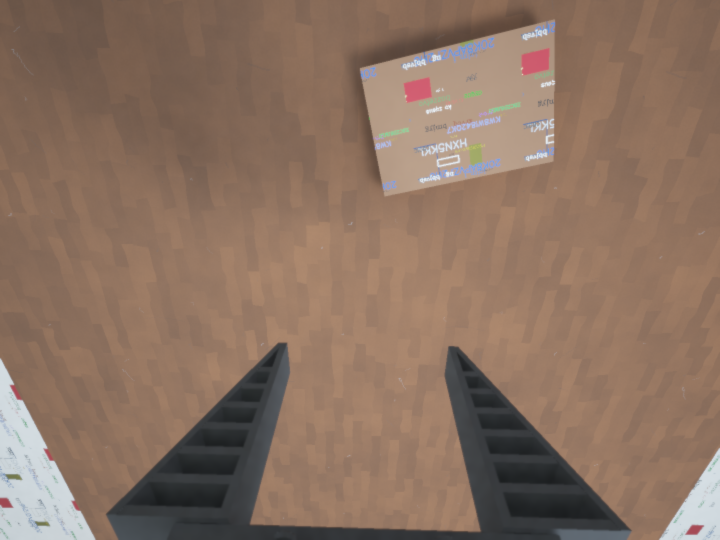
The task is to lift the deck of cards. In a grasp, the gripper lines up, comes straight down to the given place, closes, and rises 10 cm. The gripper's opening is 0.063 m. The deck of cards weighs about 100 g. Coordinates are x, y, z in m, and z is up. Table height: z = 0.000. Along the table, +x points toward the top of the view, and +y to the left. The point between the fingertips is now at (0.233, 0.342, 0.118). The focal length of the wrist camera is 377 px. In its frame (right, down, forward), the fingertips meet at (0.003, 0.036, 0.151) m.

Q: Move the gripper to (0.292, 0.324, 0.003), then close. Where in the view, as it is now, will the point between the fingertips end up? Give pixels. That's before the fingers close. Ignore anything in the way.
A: (399, 157)

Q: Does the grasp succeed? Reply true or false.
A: false

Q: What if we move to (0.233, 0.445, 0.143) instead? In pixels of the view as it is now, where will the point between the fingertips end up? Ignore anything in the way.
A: (68, 402)

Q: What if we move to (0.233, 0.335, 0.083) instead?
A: (382, 311)

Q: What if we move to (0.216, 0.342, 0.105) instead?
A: (367, 370)

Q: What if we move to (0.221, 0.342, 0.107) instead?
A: (367, 364)

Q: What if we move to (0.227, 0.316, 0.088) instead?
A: (422, 328)

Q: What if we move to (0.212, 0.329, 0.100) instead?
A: (394, 371)

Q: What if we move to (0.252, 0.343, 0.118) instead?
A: (364, 321)

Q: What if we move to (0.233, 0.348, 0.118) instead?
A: (351, 359)
